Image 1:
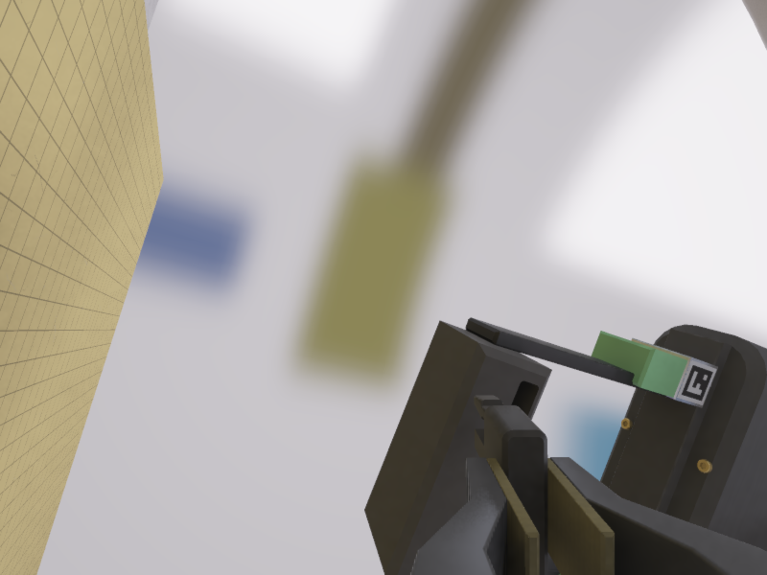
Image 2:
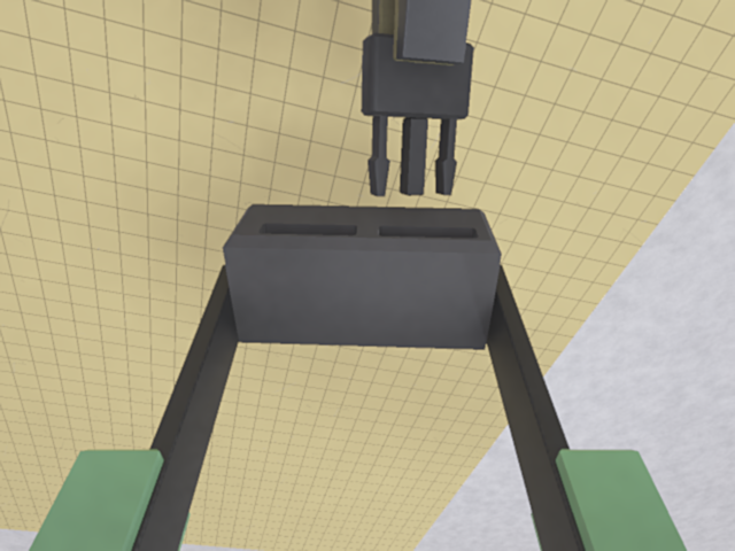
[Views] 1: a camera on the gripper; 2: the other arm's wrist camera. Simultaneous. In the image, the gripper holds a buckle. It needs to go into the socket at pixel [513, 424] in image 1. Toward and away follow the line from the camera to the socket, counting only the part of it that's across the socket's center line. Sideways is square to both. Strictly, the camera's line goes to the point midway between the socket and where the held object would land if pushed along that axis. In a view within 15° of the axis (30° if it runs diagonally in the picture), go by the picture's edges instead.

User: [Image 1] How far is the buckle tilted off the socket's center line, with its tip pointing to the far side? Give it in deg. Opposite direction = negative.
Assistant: 14
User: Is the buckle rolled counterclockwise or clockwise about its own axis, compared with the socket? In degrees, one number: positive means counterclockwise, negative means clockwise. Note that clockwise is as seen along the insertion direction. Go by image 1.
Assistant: 22
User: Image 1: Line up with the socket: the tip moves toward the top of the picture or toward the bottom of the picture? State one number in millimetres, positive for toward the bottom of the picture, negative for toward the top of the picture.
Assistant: -8.2
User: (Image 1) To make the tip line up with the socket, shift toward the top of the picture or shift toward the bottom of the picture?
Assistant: up
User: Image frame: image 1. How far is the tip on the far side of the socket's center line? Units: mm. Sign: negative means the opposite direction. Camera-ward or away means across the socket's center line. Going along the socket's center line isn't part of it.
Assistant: -8.8
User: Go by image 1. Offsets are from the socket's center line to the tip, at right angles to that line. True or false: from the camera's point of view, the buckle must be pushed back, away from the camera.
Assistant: True
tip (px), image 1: (484, 437)
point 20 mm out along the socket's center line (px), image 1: (552, 457)
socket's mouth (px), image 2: (427, 231)
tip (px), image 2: (411, 194)
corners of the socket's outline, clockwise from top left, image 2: (378, 225), (475, 227), (479, 238), (378, 236)
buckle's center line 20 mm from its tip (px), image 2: (415, 121)
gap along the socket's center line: 6.1 mm
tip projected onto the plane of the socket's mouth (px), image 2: (410, 214)
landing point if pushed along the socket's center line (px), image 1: (475, 428)
